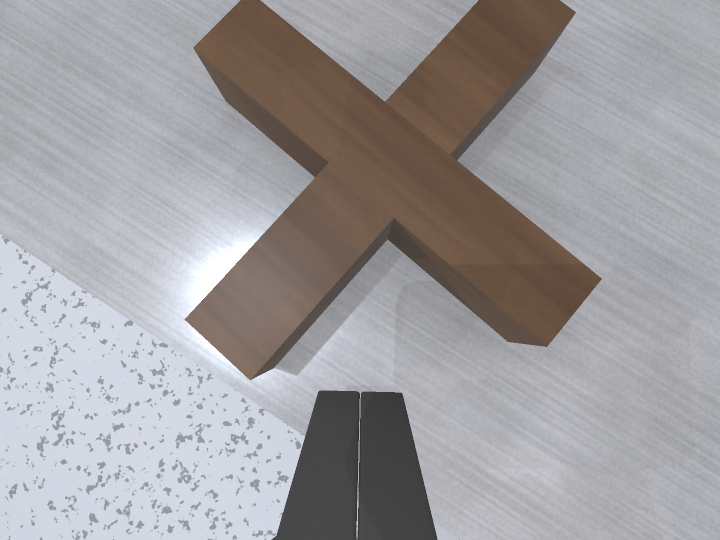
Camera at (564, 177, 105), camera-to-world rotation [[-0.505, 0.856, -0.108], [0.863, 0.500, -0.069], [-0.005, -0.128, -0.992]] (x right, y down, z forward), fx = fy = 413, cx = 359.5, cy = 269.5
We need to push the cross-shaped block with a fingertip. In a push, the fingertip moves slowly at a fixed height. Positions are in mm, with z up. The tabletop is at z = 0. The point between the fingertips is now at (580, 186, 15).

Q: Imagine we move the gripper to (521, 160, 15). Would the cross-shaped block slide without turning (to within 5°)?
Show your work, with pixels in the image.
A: The push goes from (359, 414) to (394, 124).
In the image, it goes mostly up.
The center of mass is at (386, 177). Projected to the push's height, it's at (387, 170).
The push's line passes through the center of mass.
Pushing up, through the center of mass, slides it with almost no turn.
Answer: Yes.
